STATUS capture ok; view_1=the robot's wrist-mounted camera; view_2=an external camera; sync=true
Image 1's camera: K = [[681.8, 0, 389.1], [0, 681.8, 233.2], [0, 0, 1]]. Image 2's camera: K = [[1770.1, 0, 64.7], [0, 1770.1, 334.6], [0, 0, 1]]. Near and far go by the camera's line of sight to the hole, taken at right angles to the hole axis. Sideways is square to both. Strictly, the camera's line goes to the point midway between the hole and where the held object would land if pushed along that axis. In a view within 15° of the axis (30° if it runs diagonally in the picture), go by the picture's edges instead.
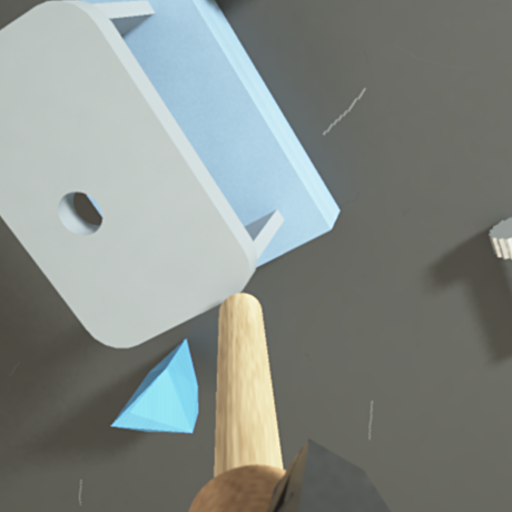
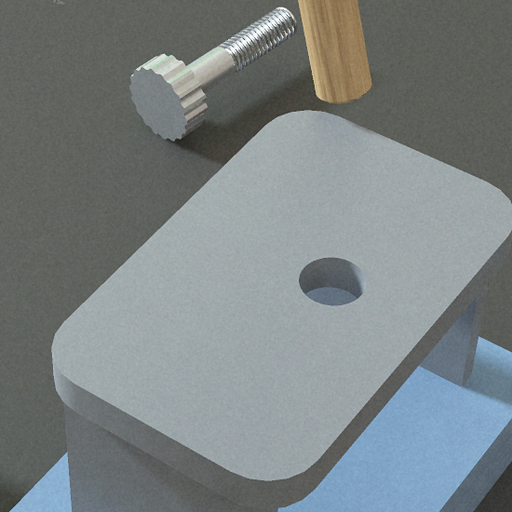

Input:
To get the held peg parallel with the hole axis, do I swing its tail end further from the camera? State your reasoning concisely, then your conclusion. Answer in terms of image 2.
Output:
If it were straight, the held peg would be seen about 50° from end-on
It's seen about 63° from end-on
Its tail end leans 63 - 50 = 13° further from the camera, so its tip points nearer to the camera
So: No

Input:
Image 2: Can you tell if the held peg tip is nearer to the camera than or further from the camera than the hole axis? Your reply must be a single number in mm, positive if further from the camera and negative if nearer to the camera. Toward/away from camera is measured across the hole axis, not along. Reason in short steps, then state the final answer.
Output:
Image 2: tip at [344, 92], hole at [332, 281]
Image 1: tip at [240, 311], hole at [80, 213]
Let g be the gap along the axis, d the offset away from image 2's camera, and s the offset to the right in image 2
s ≈ -0.7 mm
In image 2 it looks 25.9 mm out along the axis: 0.69 g + 0.72 d = 25.9
In image 1 it looks -11.7 mm out along the axis: 0.56 g - 0.37 d + 0.74 s = -11.7
Solving: g = 2.3 mm, d = 33.7 mm
So: 33.7

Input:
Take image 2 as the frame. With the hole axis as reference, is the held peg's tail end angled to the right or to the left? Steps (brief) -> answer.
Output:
Tip at [344, 92]
10 mm back along its center line: [332, 26]
If it were straight, that would be at [349, 34]
The difference has a component of 18.0 px to the left
At about 7.59 px/mm, that's 18.0 / 7.59 = 2.4 mm
Its tail end leans asin(2.4 / 10) = 14° that way, so its tip points to the right
So: Left
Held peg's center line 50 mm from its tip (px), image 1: [248, 466]
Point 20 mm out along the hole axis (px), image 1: [15, 255]
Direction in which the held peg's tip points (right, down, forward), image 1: [-0.22, -0.25, 0.94]
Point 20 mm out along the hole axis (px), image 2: [343, 162]
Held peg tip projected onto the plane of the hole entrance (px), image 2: [343, 104]
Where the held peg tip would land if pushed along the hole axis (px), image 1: [243, 306]

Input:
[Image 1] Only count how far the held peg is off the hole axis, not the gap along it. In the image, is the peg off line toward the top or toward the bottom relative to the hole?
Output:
Toward the bottom
